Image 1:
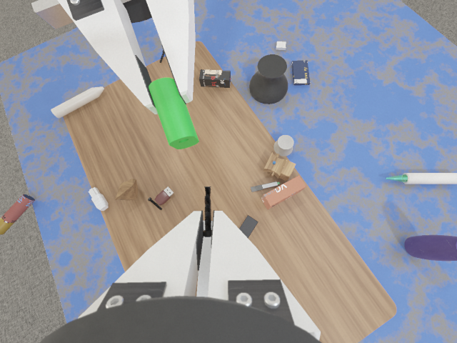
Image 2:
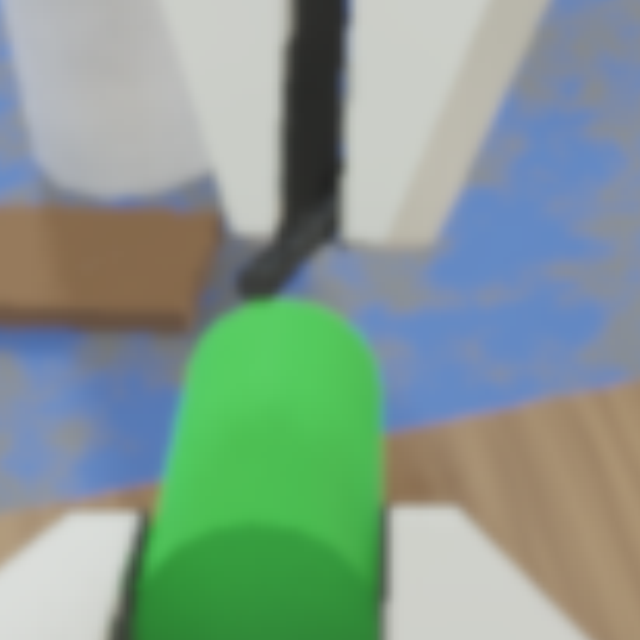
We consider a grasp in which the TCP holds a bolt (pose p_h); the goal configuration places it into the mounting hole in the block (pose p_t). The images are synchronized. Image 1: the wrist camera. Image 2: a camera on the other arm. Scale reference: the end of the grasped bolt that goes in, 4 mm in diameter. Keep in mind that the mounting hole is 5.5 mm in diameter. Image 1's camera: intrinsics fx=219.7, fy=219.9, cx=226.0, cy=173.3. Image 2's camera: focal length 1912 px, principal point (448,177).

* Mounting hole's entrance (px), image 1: (183,140)
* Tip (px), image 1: (207,186)
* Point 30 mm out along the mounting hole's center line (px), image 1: (202,192)
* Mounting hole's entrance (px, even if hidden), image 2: (274,394)
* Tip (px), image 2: (253,288)
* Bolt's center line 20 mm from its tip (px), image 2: (331,210)
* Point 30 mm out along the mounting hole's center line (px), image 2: (293,249)
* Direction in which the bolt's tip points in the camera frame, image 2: [-0.30, 0.33, -0.89]
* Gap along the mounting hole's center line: 28.2 mm
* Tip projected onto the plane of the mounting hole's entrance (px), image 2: (229,430)
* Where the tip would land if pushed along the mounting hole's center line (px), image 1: (190,139)
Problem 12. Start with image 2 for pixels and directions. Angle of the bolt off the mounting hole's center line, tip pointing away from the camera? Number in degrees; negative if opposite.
4.5
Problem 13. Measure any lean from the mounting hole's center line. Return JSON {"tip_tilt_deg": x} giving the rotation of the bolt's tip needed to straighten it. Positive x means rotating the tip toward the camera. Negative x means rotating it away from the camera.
{"tip_tilt_deg": 4.5}
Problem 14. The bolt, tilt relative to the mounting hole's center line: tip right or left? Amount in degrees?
Left, 18.5°
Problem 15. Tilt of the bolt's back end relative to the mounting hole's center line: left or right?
Right
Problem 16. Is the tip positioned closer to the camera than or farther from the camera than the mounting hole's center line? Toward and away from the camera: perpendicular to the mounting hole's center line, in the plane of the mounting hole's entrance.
Farther
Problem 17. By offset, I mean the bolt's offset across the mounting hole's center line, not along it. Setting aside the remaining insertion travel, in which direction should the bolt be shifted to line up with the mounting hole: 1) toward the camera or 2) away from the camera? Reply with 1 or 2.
1
